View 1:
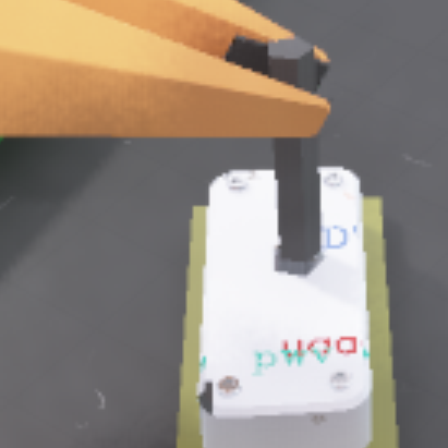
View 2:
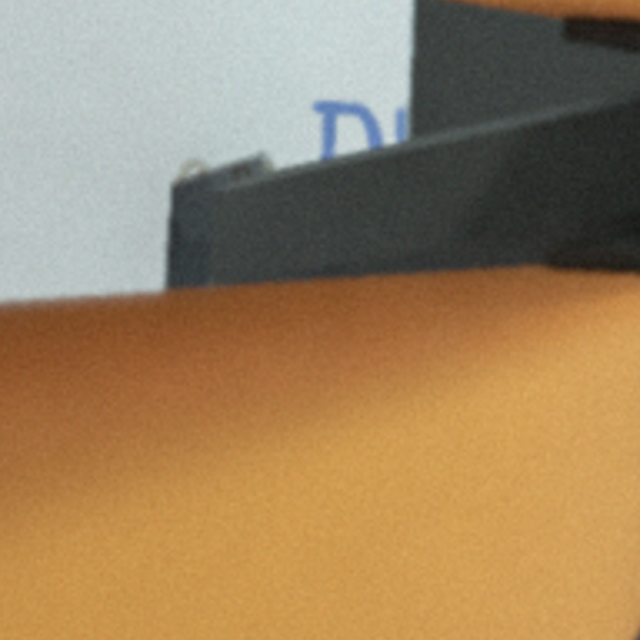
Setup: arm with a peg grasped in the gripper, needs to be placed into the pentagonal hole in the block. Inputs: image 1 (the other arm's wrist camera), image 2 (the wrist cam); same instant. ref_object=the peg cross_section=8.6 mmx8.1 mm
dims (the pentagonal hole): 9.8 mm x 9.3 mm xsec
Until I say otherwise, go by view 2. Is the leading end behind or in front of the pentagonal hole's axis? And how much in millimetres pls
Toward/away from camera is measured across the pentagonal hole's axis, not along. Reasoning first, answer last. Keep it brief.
View 2: leading end at (266, 239), pentagonal hole at (236, 240)
View 1: leading end at (299, 249), pentagonal hole at (296, 258)
Let g be the gap along the axis, d the offset away from view 2's camera, and s the offset downward in view 2
s ≈ -0.1 mm
In view 2 it looks 1.6 mm out along the axis: 0.58 g + 0.82 d = 1.6
In view 1 it looks 1.5 mm out along the axis: 0.73 g - 0.02 d - 0.68 s = 1.5
Solving: g = 2.0 mm, d = 0.6 mm
Answer: Behind, 0.6 mm
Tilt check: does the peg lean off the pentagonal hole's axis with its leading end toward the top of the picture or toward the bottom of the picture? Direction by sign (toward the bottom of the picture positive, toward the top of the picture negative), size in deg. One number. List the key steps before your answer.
Leading end at (266, 239)
20 mm back along its center line: (500, 194)
If it were straight, that would be at (503, 240)
The difference has a component of 46.1 px toward the top of the picture
At about 18.99 px/mm, that's 46.1 / 18.99 = 2.4 mm
Its rear end leans asin(2.4 / 20) = 7° that way, so its leading end points toward the bottom of the picture
Answer: 7
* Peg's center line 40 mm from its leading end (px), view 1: (290, 69)
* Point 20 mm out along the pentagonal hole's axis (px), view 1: (293, 179)
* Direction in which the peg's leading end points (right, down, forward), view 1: [-0.03, 0.88, 0.48]
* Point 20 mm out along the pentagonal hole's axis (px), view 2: (469, 242)
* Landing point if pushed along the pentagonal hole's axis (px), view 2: (244, 239)
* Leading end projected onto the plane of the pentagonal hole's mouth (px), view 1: (299, 257)
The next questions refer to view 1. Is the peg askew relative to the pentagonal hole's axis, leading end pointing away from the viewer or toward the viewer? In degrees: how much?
Toward, 7 degrees
